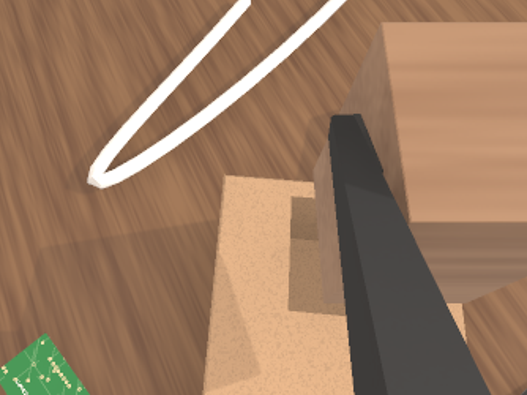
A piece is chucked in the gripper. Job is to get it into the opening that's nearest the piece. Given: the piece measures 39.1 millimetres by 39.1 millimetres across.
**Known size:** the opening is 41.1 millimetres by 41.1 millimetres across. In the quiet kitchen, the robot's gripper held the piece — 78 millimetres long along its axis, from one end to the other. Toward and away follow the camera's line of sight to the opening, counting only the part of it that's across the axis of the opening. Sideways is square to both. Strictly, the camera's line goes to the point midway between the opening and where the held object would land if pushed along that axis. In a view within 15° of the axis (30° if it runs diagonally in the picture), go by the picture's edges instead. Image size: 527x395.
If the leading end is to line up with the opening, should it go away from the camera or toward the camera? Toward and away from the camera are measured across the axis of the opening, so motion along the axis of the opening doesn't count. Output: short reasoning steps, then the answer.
Leading end at [385, 234], opening at [351, 256]
Gap along the axis ≈ 31.1 mm
Pushed straight in, it lands at [364, 272]
Its miss has a component of 8.4 px toward the camera
Scale that way ≈ 2.75 px/mm
Offset = 8.4 / 2.75 = 3.1 mm
Answer: Away
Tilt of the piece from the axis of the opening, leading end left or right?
Left
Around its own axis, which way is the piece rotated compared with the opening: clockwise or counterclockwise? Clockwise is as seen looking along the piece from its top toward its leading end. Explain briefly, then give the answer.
Across its leading end, its midline runs from [377, 171] to [394, 303]
Matched to the opening, that would run from [384, 171] to [386, 303]
So it's rolled about 6° counterclockwise
Answer: Counterclockwise
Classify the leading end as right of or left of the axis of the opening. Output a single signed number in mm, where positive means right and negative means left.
6.1
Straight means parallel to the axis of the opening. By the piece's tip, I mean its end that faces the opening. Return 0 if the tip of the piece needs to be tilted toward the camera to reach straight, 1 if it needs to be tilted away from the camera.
0
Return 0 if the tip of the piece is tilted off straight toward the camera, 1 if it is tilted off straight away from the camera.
1
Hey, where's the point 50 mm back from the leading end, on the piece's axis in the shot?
[447, 172]
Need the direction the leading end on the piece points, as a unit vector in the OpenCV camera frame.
[0.00, 0.41, 0.91]
